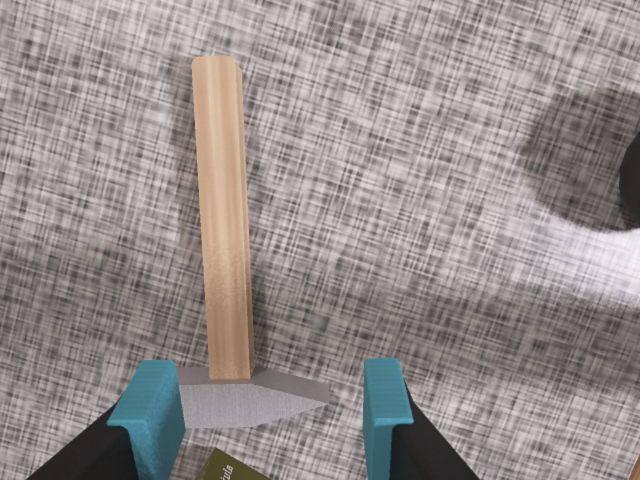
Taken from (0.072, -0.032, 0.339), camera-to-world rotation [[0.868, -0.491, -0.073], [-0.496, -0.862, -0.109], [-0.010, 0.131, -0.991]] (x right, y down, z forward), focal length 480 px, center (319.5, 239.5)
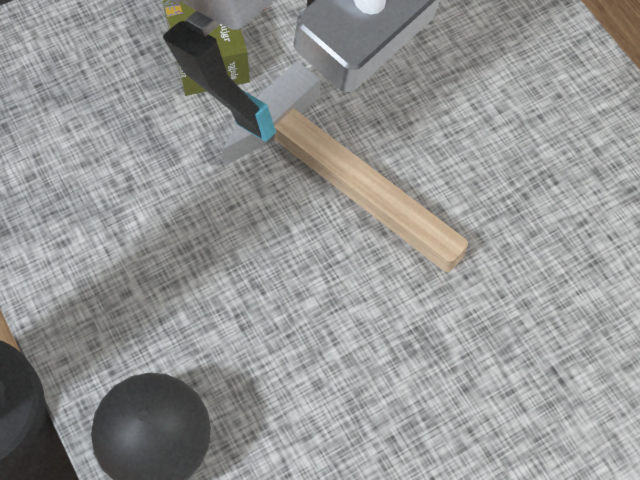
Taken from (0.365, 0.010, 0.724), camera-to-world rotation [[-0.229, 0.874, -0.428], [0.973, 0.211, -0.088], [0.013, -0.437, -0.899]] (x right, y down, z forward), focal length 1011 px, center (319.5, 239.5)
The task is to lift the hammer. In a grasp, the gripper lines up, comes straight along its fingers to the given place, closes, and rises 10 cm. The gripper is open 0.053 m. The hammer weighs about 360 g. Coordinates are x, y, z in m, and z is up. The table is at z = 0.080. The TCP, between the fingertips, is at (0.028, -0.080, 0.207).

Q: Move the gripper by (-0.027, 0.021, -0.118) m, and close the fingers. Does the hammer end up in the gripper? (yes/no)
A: yes
